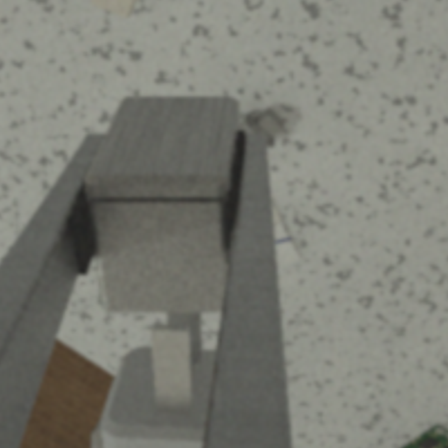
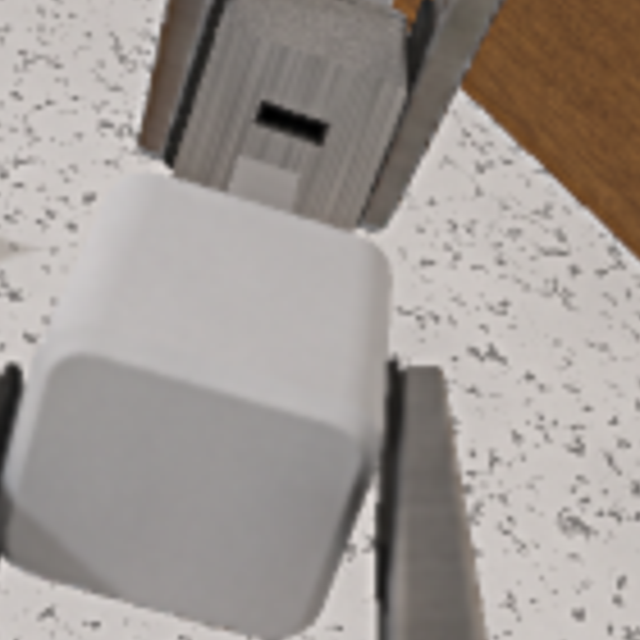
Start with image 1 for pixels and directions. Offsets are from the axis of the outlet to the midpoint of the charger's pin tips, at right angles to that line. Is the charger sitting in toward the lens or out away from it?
out
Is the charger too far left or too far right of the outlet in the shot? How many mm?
Left, 1.0 mm
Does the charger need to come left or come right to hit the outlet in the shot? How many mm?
Right, 1.0 mm
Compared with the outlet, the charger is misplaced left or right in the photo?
Left
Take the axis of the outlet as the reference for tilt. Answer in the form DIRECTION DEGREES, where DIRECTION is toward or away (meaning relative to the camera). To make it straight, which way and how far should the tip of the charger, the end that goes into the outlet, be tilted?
toward 2
